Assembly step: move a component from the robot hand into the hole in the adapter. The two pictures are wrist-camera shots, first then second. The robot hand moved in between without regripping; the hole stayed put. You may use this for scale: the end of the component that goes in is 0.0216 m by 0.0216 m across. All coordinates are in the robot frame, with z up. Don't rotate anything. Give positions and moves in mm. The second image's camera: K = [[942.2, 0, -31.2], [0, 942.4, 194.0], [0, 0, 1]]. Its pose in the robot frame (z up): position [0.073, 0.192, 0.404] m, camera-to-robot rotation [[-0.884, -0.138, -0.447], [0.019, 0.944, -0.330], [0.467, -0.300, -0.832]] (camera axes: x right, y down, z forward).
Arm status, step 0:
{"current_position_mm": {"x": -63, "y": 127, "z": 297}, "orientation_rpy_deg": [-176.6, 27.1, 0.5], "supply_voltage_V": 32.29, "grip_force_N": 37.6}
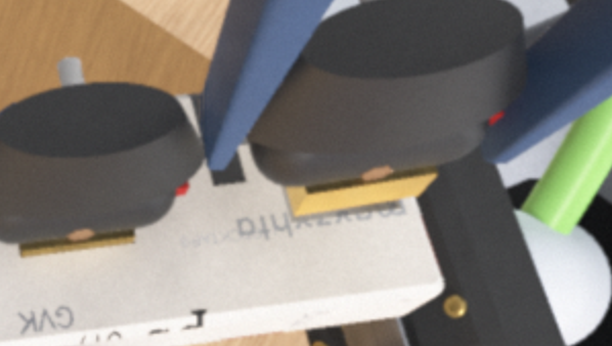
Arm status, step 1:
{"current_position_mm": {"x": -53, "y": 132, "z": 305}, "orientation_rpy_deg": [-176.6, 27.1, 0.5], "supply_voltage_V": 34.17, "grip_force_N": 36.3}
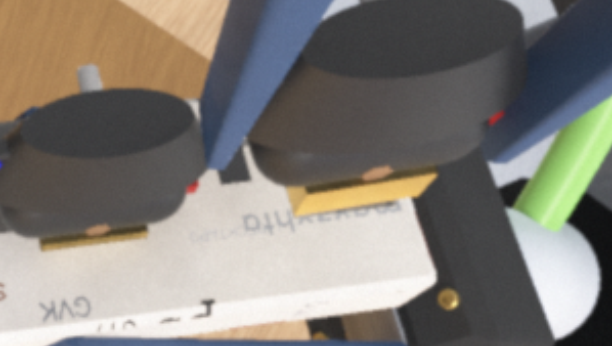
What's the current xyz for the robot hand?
{"x": -53, "y": 132, "z": 305}
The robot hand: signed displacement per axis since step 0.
{"x": 10, "y": 5, "z": 8}
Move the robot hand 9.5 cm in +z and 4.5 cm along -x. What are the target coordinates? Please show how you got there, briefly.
Now at {"x": -53, "y": 132, "z": 305}
Move by {"x": -45, "y": 0, "z": 95}
x: -53 - 45 = -98
y: 132 + 0 = 132
z: 305 + 95 = 400
=> {"x": -98, "y": 132, "z": 400}
